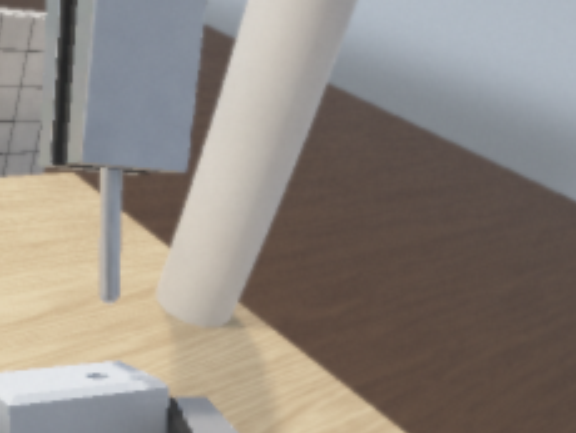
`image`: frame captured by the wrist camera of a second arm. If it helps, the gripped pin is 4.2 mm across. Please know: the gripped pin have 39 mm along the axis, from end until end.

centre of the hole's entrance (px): (97, 375)
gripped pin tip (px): (109, 303)
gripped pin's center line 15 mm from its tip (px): (110, 227)
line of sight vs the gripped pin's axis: 81°
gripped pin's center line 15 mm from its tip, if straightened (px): (110, 227)
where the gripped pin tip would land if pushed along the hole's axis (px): (107, 382)

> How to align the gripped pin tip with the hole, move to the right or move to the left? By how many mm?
left, 2.1 mm

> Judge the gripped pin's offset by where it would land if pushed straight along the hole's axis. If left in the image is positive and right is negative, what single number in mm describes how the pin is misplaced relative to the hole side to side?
-2.1 mm

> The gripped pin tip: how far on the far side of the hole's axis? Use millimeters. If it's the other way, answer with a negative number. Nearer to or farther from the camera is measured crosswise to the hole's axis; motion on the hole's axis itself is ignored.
-5.1
